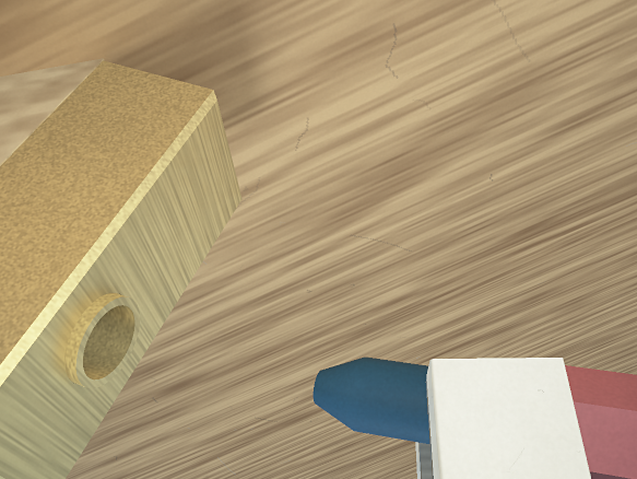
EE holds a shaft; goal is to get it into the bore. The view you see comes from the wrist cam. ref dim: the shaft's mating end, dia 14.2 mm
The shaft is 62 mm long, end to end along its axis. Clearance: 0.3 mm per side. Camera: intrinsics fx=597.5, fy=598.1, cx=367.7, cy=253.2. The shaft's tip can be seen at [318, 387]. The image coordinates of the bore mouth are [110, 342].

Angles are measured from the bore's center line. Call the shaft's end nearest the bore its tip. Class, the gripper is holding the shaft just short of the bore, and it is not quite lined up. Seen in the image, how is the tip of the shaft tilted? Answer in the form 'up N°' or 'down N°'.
down 9.8°

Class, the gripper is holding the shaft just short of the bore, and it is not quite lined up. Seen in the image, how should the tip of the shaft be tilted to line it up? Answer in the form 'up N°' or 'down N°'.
up 9.8°

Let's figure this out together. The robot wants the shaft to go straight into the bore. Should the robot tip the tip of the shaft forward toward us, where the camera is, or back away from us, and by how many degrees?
Forward toward us, 5.7 degrees.

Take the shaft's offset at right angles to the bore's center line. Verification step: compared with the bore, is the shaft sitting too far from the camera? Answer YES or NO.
YES

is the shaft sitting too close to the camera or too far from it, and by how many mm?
too far from the camera, 10.1 mm
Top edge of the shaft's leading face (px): [321, 370]
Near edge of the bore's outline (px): [89, 335]
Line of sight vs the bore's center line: 59.9°
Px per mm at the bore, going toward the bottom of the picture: 5.5
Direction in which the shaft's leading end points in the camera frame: [-0.97, -0.10, 0.23]
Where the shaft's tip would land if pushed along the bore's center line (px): [146, 325]
